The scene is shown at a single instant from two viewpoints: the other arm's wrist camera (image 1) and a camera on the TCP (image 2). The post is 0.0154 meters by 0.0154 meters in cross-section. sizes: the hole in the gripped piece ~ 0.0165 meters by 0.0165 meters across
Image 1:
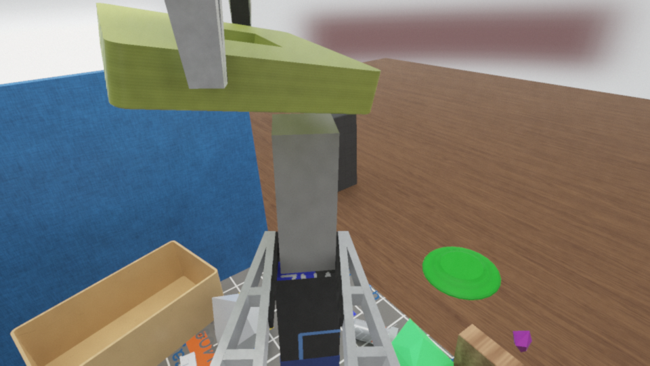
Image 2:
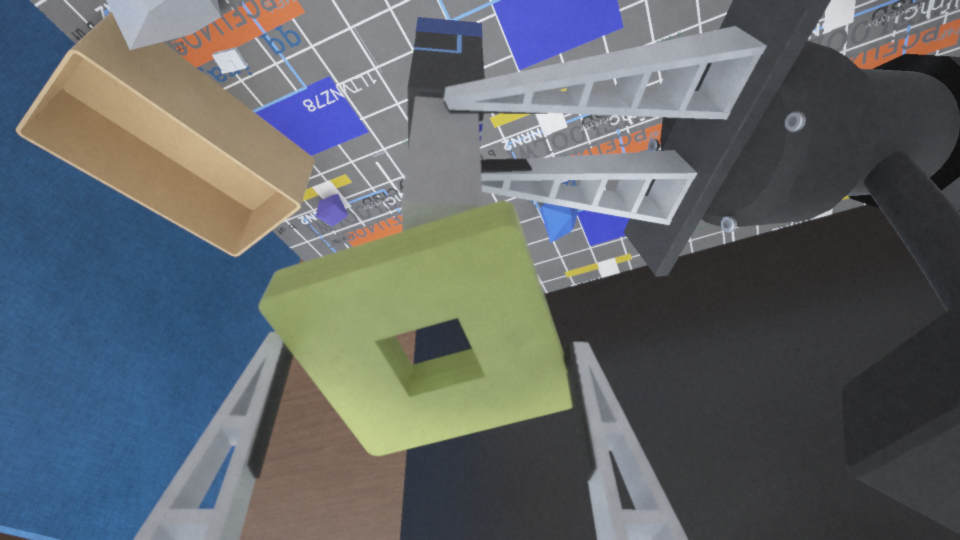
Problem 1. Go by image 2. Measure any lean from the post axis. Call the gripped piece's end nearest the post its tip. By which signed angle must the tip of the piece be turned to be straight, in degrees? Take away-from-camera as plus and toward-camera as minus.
-10.4°

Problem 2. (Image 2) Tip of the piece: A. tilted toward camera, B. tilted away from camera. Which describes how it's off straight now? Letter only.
B

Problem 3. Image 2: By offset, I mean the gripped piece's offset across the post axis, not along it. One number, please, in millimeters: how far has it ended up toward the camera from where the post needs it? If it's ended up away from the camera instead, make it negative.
-16.6 mm

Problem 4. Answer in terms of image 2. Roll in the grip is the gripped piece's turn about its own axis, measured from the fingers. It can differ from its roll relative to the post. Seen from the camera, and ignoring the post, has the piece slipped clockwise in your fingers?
No

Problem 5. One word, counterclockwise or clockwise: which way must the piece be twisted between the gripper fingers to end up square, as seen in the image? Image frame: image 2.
clockwise

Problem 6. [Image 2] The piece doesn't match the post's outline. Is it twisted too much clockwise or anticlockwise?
anticlockwise

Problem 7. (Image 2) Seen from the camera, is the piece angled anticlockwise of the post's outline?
Yes

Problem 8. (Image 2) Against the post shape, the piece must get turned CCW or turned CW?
CW
